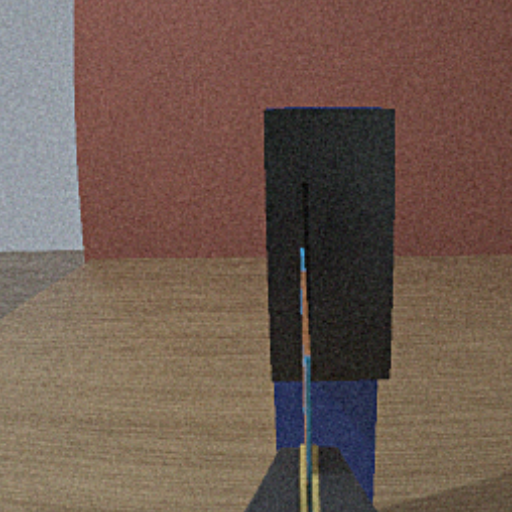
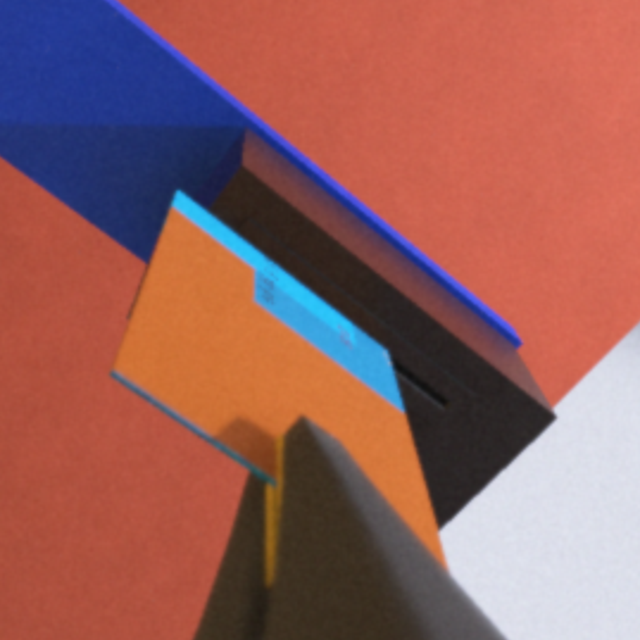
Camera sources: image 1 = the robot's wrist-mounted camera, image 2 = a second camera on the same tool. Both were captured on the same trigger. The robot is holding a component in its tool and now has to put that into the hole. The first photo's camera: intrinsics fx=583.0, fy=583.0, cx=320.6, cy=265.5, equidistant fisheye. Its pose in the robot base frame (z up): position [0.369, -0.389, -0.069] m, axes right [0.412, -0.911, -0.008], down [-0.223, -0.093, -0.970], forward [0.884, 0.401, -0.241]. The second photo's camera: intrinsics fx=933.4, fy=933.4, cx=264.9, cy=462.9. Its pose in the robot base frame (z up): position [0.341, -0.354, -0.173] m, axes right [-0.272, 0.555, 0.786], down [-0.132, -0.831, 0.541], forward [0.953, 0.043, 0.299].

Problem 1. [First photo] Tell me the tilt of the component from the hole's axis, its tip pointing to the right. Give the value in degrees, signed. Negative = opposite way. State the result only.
0
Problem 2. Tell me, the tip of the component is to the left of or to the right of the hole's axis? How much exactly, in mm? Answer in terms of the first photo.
left, 1.7 mm
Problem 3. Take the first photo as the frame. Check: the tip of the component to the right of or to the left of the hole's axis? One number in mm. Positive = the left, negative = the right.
1.7
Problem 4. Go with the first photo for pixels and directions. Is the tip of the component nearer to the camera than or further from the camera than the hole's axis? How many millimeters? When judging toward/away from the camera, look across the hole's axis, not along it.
further, 19.0 mm
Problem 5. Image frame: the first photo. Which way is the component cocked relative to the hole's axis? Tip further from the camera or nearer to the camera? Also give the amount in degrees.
0°
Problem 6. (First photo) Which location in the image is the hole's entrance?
(307, 271)
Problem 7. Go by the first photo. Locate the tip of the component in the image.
(303, 330)
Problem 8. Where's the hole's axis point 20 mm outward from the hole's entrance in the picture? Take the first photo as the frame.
(308, 289)
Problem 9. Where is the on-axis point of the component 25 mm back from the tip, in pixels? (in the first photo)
(304, 361)
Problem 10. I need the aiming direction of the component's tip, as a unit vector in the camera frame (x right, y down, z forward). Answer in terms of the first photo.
[-0.04, -0.24, 0.97]
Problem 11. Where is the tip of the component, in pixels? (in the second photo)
(285, 275)
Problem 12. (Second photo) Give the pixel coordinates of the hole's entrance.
(351, 332)
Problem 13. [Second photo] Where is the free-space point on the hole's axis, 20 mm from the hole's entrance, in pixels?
(360, 370)
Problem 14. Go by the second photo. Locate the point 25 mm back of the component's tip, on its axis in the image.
(287, 319)
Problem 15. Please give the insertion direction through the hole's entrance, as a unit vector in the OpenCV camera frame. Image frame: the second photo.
[0.00, -0.49, 0.87]
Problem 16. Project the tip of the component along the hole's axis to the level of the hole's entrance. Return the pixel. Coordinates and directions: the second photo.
(285, 273)
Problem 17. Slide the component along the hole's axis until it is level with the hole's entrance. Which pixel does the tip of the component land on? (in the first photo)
(303, 328)
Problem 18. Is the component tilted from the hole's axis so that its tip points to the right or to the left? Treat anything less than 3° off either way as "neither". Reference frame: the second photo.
neither
